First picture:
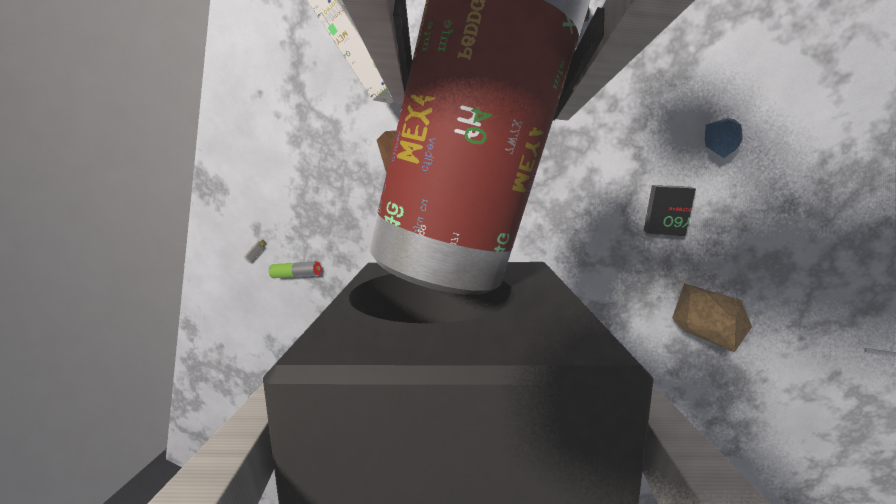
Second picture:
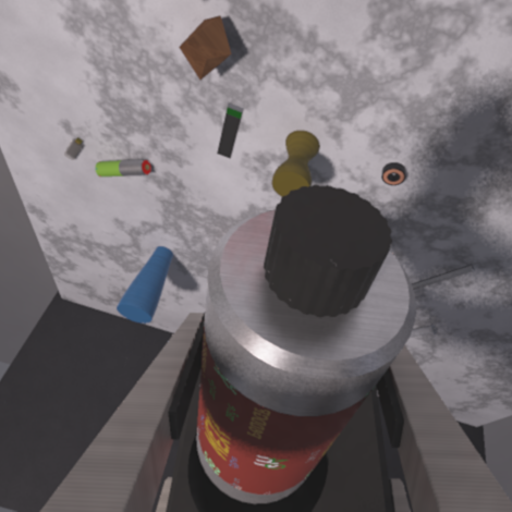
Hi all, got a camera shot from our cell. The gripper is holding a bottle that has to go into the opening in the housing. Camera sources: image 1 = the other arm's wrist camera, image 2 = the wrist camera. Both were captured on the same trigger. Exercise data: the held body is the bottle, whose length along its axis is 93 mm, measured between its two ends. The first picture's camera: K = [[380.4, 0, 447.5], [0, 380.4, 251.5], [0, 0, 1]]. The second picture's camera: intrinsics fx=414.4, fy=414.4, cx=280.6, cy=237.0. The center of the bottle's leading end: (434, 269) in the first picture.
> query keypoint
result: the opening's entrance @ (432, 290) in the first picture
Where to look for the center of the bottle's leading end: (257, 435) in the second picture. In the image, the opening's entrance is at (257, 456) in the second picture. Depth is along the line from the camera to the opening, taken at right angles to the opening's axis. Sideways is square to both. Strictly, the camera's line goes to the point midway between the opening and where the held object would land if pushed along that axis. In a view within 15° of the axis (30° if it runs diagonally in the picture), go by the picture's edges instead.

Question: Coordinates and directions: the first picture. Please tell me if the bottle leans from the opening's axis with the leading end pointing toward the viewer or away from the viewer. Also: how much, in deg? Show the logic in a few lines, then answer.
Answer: If it were straight, the bottle would be seen about 75° from end-on
It's seen about 74° from end-on
Its rear end leans 75 - 74 = 1° toward the viewer, so its leading end points away from the viewer
Answer: Away, 1°
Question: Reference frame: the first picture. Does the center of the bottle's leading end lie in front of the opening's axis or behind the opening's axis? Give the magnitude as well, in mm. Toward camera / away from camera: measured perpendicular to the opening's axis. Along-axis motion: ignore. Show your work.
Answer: The first picture: leading end at (434, 269), opening at (432, 290)
The second picture: leading end at (257, 435), opening at (257, 456)
Let g be the gap along the axis, d the offset away from the first picture's camera, and s the offset to the right in the first picture
s ≈ 0.7 mm
In the first picture it looks 5.9 mm out along the axis: 0.95 g + 0.32 d = 5.9
In the second picture it looks 5.2 mm out along the axis: 0.33 g + 0.85 d - 0.4 s = 5.2
Solving: g = 4.6 mm, d = 4.6 mm
Answer: Behind, 4.6 mm
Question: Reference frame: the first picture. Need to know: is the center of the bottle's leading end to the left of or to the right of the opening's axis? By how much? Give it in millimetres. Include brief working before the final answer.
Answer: Leading end at (434, 269), opening at (432, 290)
Gap along the axis ≈ 4.6 mm
Pushed straight in, it lands at (434, 285)
Its miss has a component of 2.5 px to the right
Scale that way ≈ 3.59 px/mm
Offset = 2.5 / 3.59 = 0.7 mm
Answer: Right, 0.7 mm
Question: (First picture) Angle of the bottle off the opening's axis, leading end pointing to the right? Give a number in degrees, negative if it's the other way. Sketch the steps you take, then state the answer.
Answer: Leading end at (434, 269)
50 mm back along its center line: (484, 86)
If it were straight, that would be at (431, 79)
The difference has a component of 52.9 px to the right
At about 3.94 px/mm, that's 52.9 / 3.94 = 13.4 mm
Its rear end leans asin(13.4 / 50) = 16° that way, so its leading end points to the left
Answer: -16
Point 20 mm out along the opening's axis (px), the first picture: (431, 217)
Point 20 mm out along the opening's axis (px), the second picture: (247, 432)
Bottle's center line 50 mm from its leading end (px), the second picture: (285, 357)
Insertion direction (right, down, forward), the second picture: [0.10, 0.70, 0.70]
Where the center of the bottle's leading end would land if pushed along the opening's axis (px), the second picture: (259, 440)
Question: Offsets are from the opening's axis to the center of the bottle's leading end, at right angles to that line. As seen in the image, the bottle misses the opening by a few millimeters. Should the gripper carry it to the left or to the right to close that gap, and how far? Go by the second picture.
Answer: To the left, 2.5 mm
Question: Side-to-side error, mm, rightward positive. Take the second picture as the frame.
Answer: 2.5 mm
